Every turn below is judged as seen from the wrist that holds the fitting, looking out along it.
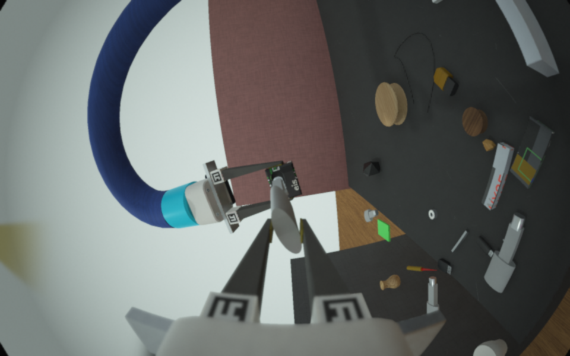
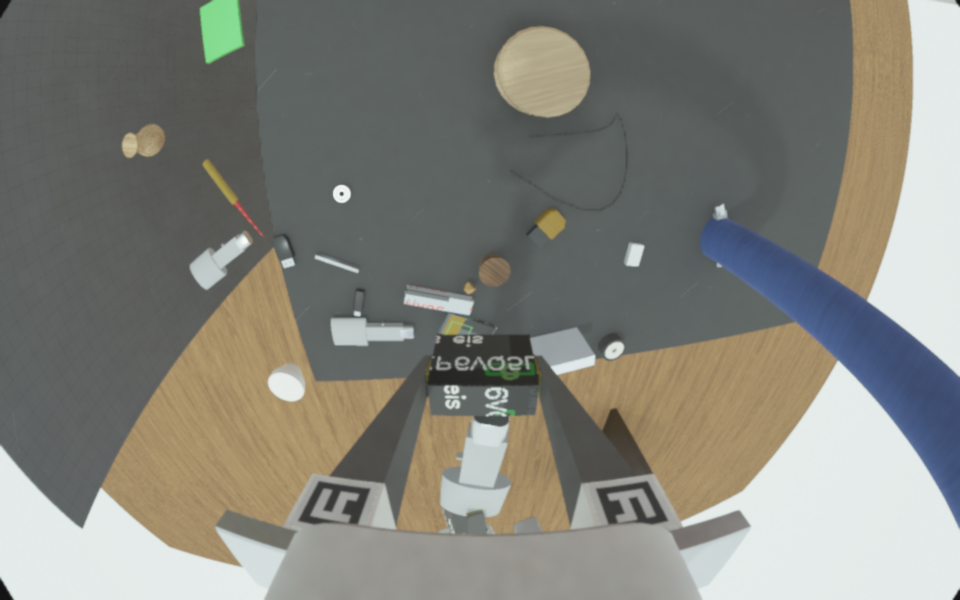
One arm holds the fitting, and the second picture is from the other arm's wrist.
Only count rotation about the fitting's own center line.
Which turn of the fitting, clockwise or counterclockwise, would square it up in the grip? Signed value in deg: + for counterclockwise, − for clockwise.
-23.5
